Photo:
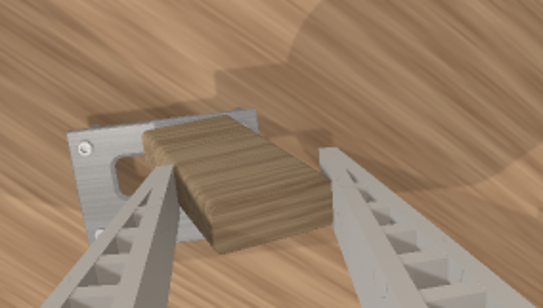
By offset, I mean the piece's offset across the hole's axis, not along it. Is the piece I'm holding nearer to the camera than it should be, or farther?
It's nearer than it should be.
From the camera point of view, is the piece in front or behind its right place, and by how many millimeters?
In front, 14.8 mm
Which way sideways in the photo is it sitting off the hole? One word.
right
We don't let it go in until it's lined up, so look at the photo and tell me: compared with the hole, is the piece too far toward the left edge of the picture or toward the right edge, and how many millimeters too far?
Toward the right edge, 5.2 mm
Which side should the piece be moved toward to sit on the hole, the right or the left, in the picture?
left
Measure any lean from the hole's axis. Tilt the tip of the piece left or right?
Right
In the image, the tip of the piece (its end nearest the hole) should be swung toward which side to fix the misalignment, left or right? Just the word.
right
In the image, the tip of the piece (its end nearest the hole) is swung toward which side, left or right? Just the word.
left
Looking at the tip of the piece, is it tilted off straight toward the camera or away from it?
Away
